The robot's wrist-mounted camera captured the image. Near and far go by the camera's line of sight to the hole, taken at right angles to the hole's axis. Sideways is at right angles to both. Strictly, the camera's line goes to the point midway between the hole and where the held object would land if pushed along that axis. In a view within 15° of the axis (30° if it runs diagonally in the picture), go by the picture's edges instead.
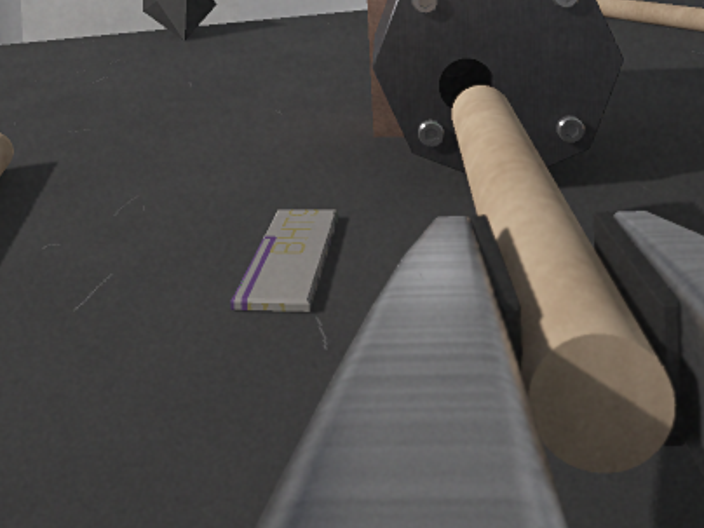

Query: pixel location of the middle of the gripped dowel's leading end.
[481, 114]

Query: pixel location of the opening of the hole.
[466, 86]

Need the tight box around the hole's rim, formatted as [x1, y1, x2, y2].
[438, 58, 495, 113]

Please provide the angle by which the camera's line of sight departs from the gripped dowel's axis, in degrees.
17.5

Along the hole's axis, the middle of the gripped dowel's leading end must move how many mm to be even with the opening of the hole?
29.3 mm

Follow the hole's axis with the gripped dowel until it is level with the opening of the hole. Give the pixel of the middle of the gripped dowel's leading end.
[466, 83]

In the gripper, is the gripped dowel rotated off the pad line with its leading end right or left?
Right

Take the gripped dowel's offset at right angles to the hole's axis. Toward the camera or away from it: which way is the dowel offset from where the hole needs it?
Toward

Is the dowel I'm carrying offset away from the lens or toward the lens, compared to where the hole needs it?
It's offset toward the lens.

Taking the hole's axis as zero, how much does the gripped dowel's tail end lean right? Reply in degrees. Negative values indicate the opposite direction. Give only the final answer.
-1.0
